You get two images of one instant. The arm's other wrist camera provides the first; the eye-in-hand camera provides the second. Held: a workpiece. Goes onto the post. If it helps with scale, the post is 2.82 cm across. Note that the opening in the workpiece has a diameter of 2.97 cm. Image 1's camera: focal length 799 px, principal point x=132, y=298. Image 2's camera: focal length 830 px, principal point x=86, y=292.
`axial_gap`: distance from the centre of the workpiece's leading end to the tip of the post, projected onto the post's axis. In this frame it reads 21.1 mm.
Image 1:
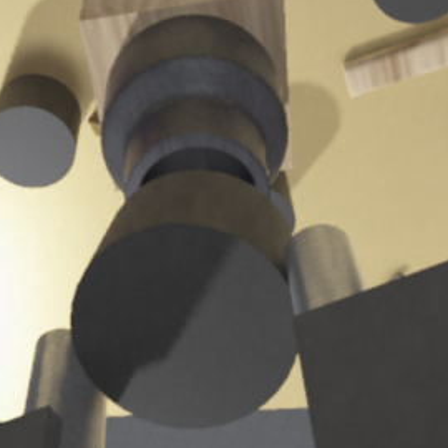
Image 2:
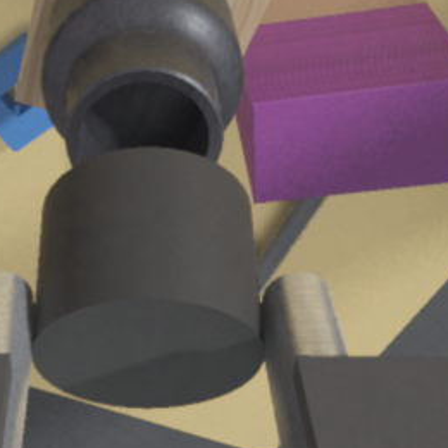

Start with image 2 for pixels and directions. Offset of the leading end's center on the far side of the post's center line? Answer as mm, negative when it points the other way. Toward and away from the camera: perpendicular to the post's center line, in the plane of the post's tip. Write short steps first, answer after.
Image 2: leading end at x=145, y=216, post at x=144, y=142
Image 1: leading end at x=198, y=263, post at x=197, y=199
Let g be the gap along the axis, d the offset away from image 2's camera, and s the offset to the right in image 2
s ≈ -0.2 mm
In image 2 it looks 11.7 mm out along the axis: 0.51 g + 0.86 d = 11.7
In image 1 it looks 10.7 mm out along the axis: 0.55 g - 0.74 d + 0.38 s = 10.7
Solving: g = 21.1 mm, d = 1.1 mm
So: 1.1
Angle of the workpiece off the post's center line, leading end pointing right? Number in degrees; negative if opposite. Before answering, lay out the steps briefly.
Leading end at x=145, y=216
20 mm back along its center line: x=146, y=326
If it were straight, that would be at x=149, y=300
The difference has a component of 3.5 px left
At about 7.02 px/mm, that's 3.5 / 7.02 = 0.5 mm
Its rear end leans asin(0.5 / 20) = 1° that way, so its leading end points right
So: 1
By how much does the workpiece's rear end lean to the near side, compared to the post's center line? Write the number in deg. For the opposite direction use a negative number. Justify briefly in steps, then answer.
Leading end at x=145, y=216
20 mm back along its center line: x=146, y=326
If it were straight, that would be at x=149, y=300
The difference has a component of 30.1 px to the far side
At about 5.19 px/mm, that's 30.1 / 5.19 = 5.8 mm
Its rear end leans asin(5.8 / 20) = 17° that way, so its leading end points to the near side
So: -17
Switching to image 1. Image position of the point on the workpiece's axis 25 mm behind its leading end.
x=182, y=330
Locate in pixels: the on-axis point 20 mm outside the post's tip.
x=200, y=264
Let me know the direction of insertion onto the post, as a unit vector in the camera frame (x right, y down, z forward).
[0.03, -0.65, 0.76]
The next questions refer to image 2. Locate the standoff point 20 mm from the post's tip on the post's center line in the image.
x=146, y=206
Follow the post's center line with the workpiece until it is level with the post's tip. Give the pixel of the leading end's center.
x=142, y=147
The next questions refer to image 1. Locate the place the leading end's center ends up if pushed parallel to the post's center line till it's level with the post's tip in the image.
x=195, y=194
